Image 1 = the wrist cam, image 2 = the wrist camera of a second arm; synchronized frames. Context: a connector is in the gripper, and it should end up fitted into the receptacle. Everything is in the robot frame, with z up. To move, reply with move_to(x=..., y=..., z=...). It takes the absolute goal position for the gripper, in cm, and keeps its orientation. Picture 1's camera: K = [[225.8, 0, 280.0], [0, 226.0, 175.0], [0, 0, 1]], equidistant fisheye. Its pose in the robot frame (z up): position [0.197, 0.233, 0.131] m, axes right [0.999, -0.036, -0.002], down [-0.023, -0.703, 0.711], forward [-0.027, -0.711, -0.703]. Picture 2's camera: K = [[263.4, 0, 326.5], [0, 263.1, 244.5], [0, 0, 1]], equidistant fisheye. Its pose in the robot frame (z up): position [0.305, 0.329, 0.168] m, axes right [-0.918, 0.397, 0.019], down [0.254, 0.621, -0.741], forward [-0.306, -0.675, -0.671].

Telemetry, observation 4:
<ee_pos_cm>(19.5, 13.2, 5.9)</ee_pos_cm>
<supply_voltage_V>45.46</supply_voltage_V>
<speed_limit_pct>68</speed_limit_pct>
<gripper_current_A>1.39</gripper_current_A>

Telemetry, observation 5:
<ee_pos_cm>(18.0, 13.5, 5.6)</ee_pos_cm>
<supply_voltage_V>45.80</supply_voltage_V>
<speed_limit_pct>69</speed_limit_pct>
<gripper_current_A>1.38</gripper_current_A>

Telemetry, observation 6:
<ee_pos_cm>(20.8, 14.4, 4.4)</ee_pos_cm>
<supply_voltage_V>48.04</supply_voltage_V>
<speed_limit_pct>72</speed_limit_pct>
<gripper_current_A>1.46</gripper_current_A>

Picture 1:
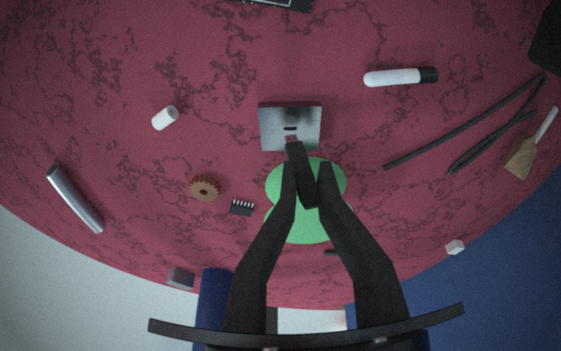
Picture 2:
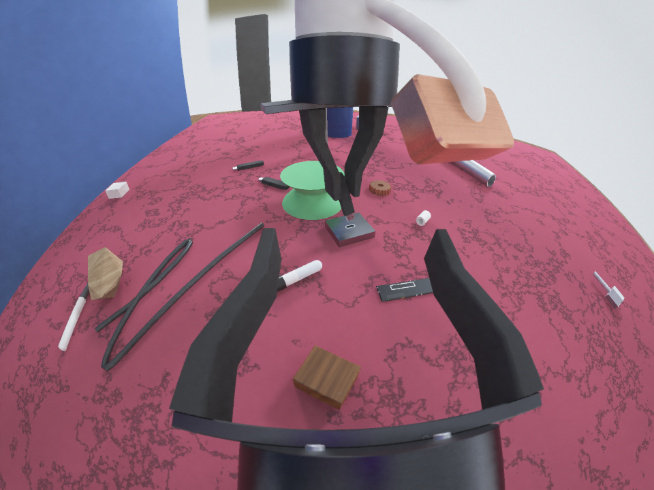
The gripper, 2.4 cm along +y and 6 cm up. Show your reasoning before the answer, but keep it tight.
Now at (20.8, 14.4, 4.4)
Move by (0.0, 2.4, 6.0)
x: 20.8 + 0.0 = 20.8
y: 14.4 + 2.4 = 16.8
z: 4.4 + 6.0 = 10.4
So: move_to(x=20.8, y=16.8, z=10.4)

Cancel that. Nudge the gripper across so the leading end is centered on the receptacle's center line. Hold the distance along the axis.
move_to(x=20.8, y=14.4, z=4.4)

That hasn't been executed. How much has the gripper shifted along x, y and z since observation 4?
(1.3, 1.2, -1.5)
